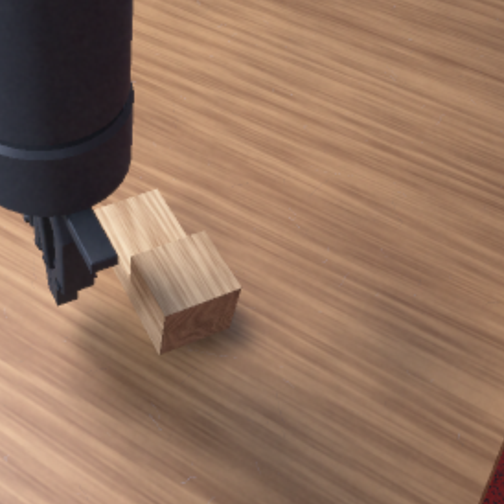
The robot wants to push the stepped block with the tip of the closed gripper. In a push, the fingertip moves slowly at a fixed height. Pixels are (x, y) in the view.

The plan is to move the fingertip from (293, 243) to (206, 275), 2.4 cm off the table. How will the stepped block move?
It slides, and turns clockwise by about 10° (seen from above).
